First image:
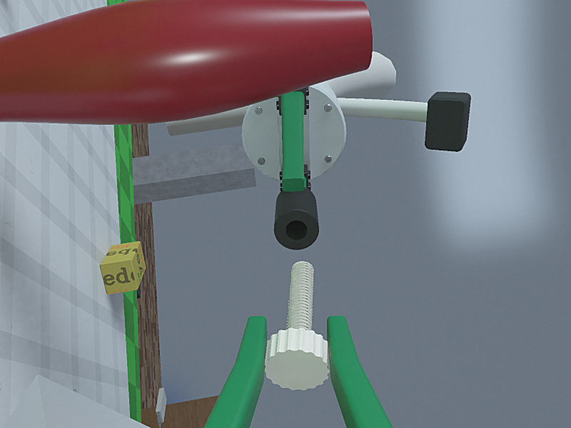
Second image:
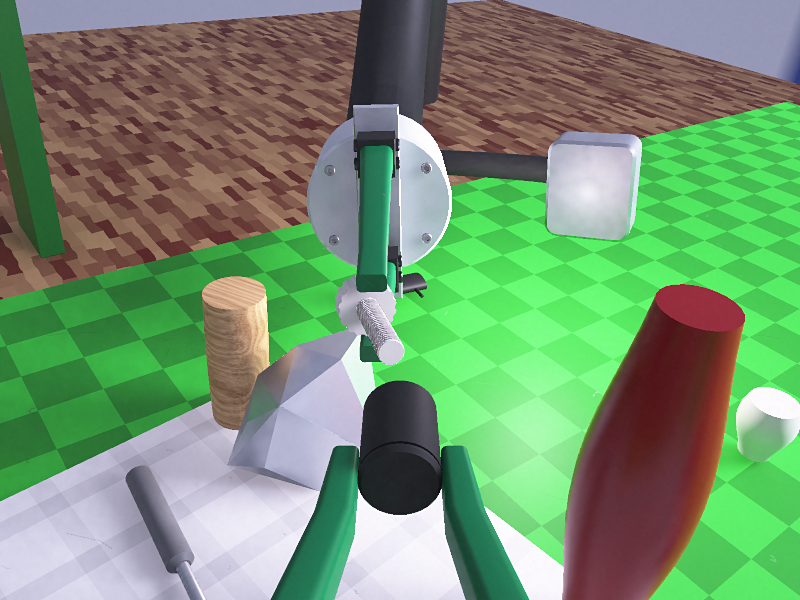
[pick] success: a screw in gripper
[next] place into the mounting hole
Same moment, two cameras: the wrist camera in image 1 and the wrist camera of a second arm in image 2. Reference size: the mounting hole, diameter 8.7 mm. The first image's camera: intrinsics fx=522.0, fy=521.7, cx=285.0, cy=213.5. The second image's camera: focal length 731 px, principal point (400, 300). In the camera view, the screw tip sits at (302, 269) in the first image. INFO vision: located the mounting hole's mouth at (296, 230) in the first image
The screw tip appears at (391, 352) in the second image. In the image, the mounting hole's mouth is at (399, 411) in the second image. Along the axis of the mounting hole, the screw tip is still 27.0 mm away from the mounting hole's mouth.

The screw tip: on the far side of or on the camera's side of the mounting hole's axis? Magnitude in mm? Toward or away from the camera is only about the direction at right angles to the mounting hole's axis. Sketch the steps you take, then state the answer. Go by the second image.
The second image: tip at (391, 352), mounting hole at (399, 411)
The first image: tip at (302, 269), mounting hole at (296, 230)
Let g be the gap along the axis, d the offset away from the second image's camera, and s the offset to the right in the second image
s ≈ -2.4 mm
In the second image it looks 16.2 mm out along the axis: 0.54 g - 0.84 d - 0.01 s = 16.2
In the first image it looks 2.0 mm across the axis (right is positive): -1.0 d - 0.03 s = 2.0
Solving: g = 27.0 mm, d = -1.9 mm
Answer: camera's side, 1.9 mm
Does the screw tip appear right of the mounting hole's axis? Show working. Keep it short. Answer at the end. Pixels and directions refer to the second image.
Tip at (391, 352), mounting hole at (399, 411)
Gap along the axis ≈ 27.0 mm
Pushed straight in, it lands at (390, 404)
Its miss has a component of 9.8 px left
Scale that way ≈ 4.06 px/mm
Offset = 9.8 / 4.06 = 2.4 mm
Answer: no
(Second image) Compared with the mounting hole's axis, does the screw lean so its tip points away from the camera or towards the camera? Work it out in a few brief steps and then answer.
Tip at (391, 352)
30 mm back along its center line: (370, 314)
If it were straight, that would be at (392, 307)
The difference has a component of 5.5 px away from the camera
At about 2.86 px/mm, that's 5.5 / 2.86 = 1.9 mm
Its back end leans asin(1.9 / 30) = 4° that way, so its tip points towards the camera
Answer: towards
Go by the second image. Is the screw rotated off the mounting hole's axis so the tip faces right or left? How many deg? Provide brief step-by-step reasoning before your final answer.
Tip at (391, 352)
30 mm back along its center line: (370, 314)
If it were straight, that would be at (392, 307)
The difference has a component of 21.6 px left
At about 3.15 px/mm, that's 21.6 / 3.15 = 6.9 mm
Its back end leans asin(6.9 / 30) = 13° that way, so its tip points right
Answer: right, 13°
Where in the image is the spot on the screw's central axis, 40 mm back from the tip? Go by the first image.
(297, 362)
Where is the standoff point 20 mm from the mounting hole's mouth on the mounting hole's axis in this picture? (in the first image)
(296, 253)
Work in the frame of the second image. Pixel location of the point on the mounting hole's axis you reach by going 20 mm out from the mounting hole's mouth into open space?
(399, 371)
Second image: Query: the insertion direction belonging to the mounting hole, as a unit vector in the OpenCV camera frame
[0.00, 0.41, -0.91]
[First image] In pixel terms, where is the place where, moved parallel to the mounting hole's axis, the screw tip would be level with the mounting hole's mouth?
(301, 235)
